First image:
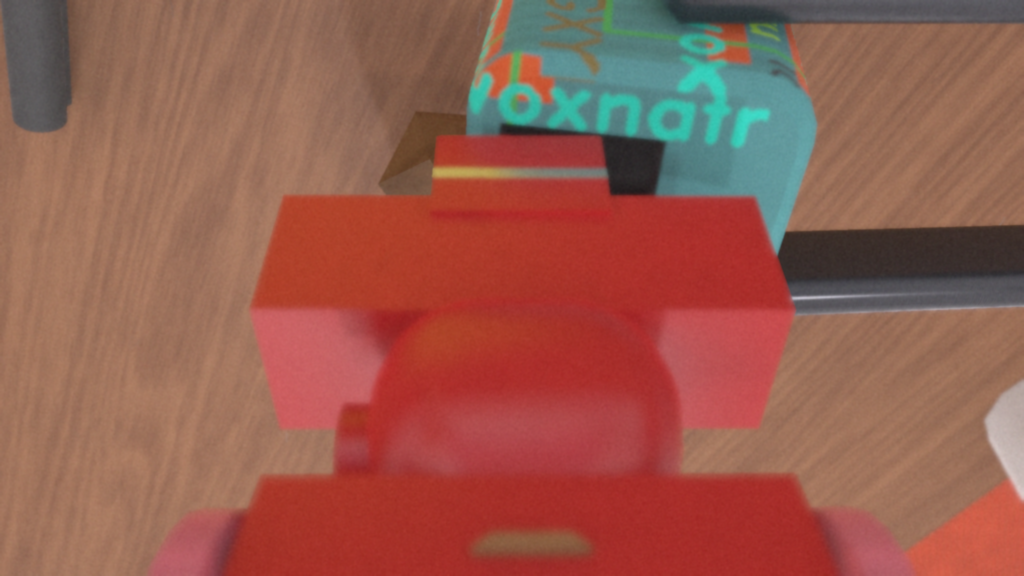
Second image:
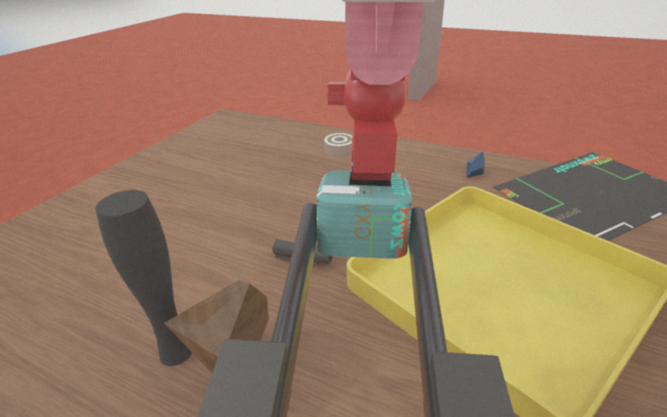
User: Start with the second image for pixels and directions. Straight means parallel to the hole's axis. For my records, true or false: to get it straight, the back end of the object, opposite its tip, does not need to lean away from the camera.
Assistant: False

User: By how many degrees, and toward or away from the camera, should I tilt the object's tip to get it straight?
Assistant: 7 degrees, toward the camera.

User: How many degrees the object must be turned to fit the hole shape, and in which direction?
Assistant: 3° clockwise

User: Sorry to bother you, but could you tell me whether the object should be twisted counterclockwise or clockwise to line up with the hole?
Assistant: Clockwise

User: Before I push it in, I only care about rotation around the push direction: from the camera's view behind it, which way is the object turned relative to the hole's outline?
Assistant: Counterclockwise

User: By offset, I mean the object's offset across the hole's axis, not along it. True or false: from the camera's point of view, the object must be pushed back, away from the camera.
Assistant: False

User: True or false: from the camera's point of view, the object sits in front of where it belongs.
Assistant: False
